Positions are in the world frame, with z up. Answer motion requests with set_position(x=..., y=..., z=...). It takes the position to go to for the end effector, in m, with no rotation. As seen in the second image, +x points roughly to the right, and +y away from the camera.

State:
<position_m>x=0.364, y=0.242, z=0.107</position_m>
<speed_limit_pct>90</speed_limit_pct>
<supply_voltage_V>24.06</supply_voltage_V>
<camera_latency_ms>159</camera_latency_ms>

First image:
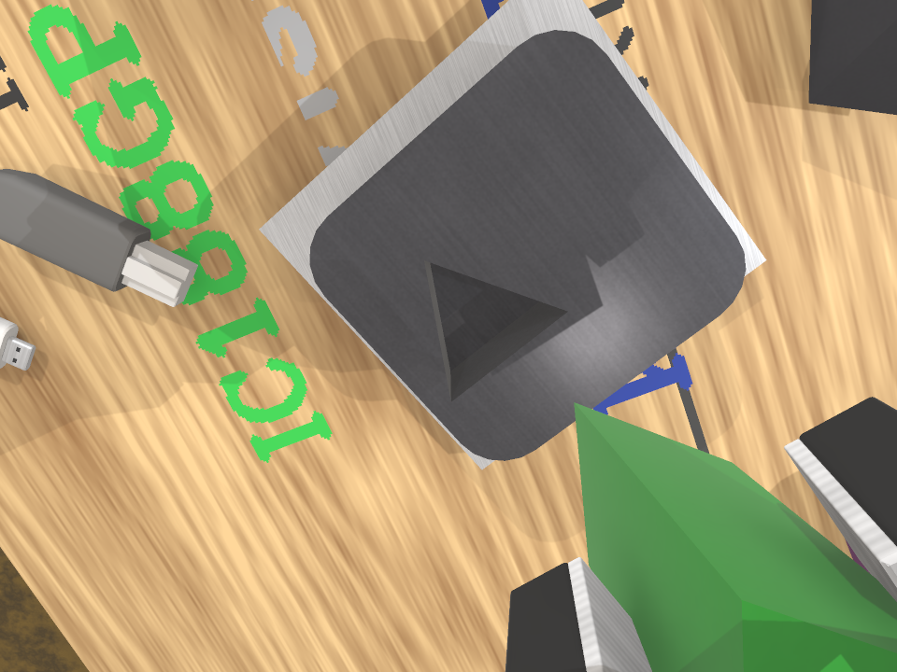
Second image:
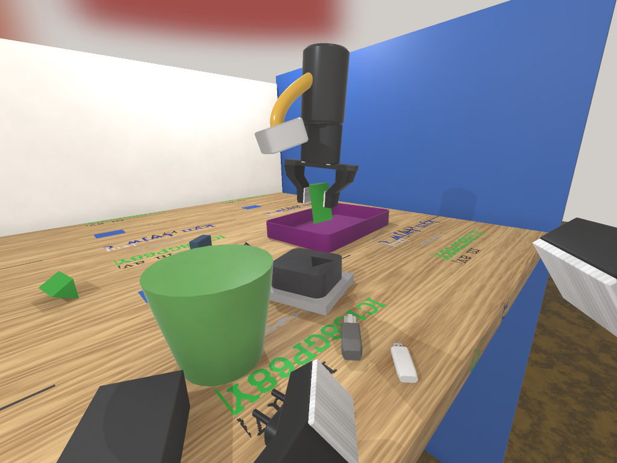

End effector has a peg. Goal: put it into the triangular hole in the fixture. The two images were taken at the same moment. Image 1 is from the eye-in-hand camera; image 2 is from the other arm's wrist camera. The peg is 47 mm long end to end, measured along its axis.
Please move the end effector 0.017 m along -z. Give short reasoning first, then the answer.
Now at x=0.364, y=0.242, z=0.107
Move by x=0.000, y=0.000, z=-0.017
x: 0.364 + 0.000 = 0.364
y: 0.242 + 0.000 = 0.242
z: 0.107 - 0.017 = 0.090
Final answer: set_position(x=0.364, y=0.242, z=0.090)
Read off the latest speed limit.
90%
